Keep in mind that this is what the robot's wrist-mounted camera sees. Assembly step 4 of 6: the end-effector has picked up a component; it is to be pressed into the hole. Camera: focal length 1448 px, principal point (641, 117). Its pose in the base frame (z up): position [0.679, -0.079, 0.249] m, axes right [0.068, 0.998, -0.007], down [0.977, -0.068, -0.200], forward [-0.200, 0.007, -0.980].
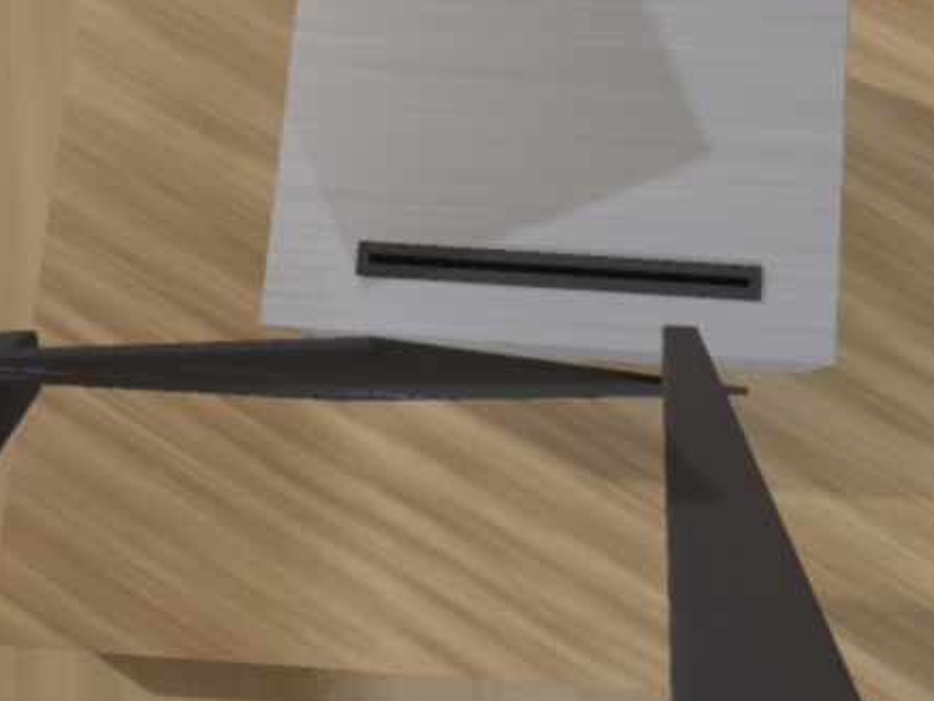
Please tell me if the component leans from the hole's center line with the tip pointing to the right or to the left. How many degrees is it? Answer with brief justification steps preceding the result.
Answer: Tip at (539, 395)
50 mm back along its center line: (317, 376)
If it were straight, that would be at (497, 388)
The difference has a component of 185.5 px to the left
At about 10.92 px/mm, that's 185.5 / 10.92 = 17.0 mm
Its back end leans asin(17.0 / 50) = 20° that way, so its tip points to the right
Answer: Right, 20 degrees

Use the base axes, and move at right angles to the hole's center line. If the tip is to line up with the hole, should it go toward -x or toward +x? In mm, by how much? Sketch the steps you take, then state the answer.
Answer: Move to the right ≈ 0.7 mm, along [0.07, 1.00, 0.00]
Move toward the bottom of the picture ≈ -17.8 mm, along [1.00, -0.07, 0.00]
x: 0.7 × 0.07 + -17.8 × 1.0 = -17.8 mm
Answer: -x, 17.8 mm

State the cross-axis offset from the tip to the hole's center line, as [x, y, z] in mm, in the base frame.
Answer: [-17.7, 1.9, 0.0]

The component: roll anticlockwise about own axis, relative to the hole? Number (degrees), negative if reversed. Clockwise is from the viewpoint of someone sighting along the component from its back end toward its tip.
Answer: 4

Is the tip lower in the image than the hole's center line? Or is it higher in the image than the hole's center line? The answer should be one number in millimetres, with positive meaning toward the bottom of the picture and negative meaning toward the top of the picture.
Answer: 17.8

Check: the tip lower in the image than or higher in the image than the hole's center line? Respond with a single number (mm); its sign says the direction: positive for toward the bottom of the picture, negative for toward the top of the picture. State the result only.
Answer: 17.8

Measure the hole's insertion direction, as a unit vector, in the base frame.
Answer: [0.00, 0.00, -1.00]

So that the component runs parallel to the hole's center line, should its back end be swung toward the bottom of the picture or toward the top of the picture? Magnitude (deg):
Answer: Down, 1 degree
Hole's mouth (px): (558, 270)
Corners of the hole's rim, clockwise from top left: (374, 253), (744, 277), (743, 287), (373, 263)
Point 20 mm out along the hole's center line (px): (548, 255)
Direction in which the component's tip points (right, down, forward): [0.35, 0.21, 0.91]
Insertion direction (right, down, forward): [0.01, 0.20, 0.98]

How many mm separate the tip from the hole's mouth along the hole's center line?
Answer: Hard to tell when looking along the axis: probably 8 to 29 mm. A side view would settle it.
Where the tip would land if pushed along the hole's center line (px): (551, 397)
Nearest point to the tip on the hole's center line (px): (547, 252)
